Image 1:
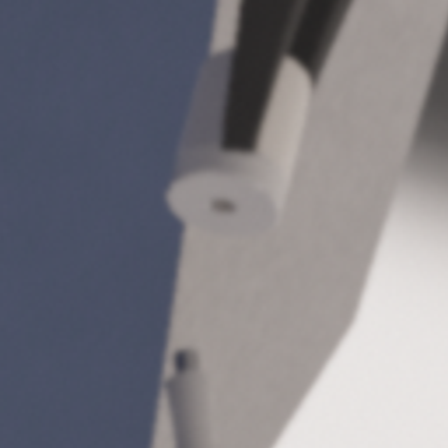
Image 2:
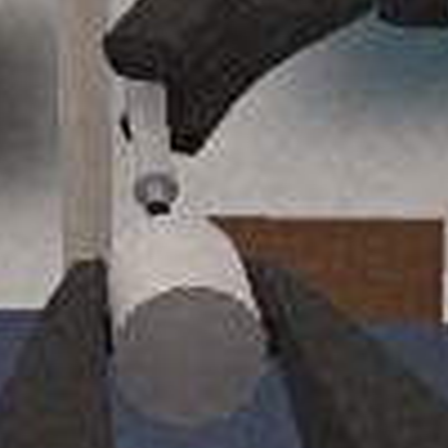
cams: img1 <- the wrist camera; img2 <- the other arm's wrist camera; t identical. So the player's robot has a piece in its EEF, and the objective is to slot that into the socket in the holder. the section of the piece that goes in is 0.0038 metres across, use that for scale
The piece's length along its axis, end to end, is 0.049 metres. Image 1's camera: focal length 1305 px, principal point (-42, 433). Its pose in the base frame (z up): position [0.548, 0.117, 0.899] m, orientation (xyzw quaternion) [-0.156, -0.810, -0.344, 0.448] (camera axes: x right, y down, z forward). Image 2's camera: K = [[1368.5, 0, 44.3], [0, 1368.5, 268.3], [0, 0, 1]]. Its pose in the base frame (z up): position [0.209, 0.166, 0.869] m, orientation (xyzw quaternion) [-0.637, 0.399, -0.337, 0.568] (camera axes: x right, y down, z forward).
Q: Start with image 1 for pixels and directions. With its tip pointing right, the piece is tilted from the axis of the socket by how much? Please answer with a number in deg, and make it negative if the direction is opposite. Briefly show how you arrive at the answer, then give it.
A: Tip at (185, 353)
10 mm back along its center line: (191, 414)
If it were straight, that would be at (170, 413)
The difference has a component of 21.2 px right
At about 6.8 px/mm, that's 21.2 / 6.8 = 3.1 mm
Its rear end leans asin(3.1 / 10) = 18° that way, so its tip points left
Answer: -18
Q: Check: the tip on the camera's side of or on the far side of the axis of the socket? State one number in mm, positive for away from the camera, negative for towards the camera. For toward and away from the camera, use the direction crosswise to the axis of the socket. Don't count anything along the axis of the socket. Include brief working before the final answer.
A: Image 1: tip at (185, 353), socket at (222, 207)
Image 2: tip at (157, 210), socket at (172, 277)
Let g be the gap along the axis, d the offset away from image 1's camera, and s the offset to the right in image 1
s ≈ 0.0 mm
In image 1 it looks 22.3 mm out along the axis: 0.85 g + 0.52 d = 22.3
In image 2 it looks 0.1 mm across the axis (right is positive): -1.0 d + 0.06 s = 0.1
Solving: g = 26.3 mm, d = -0.1 mm
Answer: -0.1
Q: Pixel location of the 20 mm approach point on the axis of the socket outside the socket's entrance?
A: (194, 318)
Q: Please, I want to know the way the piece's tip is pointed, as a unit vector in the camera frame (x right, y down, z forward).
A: [-0.03, -0.92, 0.40]
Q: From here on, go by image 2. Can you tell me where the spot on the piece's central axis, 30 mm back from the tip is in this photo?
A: (145, 98)
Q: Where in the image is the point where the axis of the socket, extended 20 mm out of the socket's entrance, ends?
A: (160, 224)
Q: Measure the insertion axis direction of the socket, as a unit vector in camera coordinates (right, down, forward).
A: [0.00, 0.38, -0.92]
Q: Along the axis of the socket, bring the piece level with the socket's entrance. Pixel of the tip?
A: (172, 277)
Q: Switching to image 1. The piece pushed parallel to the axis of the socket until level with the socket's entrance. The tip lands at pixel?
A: (222, 206)
